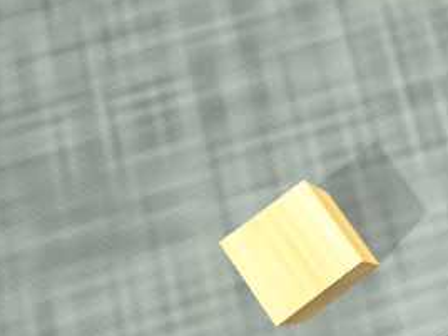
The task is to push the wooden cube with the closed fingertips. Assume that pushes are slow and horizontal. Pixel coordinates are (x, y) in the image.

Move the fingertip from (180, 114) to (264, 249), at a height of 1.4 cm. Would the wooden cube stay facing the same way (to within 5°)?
No
